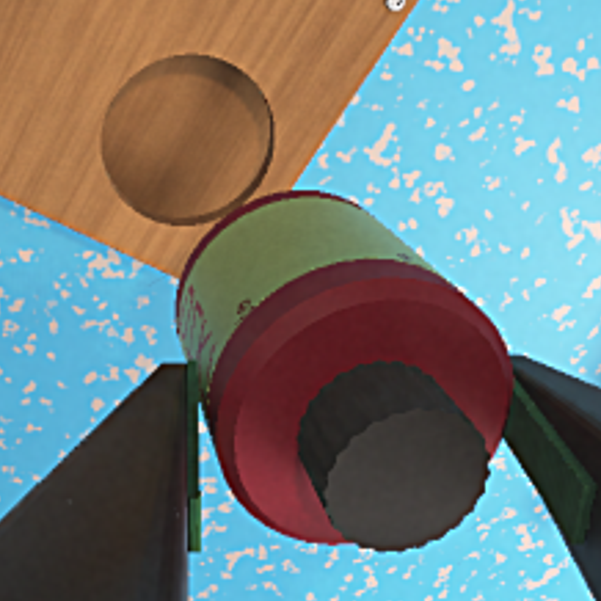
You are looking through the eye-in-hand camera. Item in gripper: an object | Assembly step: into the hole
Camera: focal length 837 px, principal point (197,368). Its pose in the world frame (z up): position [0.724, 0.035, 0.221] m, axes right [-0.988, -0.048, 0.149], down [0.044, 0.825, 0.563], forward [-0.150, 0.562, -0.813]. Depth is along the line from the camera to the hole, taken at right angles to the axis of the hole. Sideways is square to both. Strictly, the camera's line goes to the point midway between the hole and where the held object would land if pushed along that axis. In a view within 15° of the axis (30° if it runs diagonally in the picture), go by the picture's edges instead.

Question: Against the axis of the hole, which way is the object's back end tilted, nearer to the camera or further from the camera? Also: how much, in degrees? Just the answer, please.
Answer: Nearer, 6.5°
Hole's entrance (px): (188,145)
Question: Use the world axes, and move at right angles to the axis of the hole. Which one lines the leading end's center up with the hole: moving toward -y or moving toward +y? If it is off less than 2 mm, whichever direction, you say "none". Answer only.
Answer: none
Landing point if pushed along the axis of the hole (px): (215,148)
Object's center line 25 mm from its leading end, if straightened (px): (327,384)
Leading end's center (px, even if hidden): (287,300)
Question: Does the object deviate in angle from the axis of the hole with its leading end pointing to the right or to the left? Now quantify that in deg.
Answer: Left, 3.3°
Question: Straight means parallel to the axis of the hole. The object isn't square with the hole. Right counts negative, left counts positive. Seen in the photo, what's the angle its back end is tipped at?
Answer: -3.3°
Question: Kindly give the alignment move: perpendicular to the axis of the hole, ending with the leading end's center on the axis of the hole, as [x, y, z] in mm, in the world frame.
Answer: [6.7, -0.9, 0.0]
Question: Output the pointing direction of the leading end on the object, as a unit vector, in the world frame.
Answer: [0.00, 0.13, -0.99]
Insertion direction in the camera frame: [-0.15, -0.56, 0.81]
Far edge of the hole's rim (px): (221,217)
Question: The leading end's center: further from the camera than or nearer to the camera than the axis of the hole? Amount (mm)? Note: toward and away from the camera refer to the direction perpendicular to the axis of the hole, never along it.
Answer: Further, 4 mm
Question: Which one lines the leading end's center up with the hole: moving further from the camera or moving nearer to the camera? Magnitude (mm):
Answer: Nearer, 4 mm
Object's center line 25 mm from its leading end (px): (330,365)
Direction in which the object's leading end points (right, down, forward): [-0.16, -0.45, 0.88]
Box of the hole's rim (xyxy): [100, 54, 274, 225]
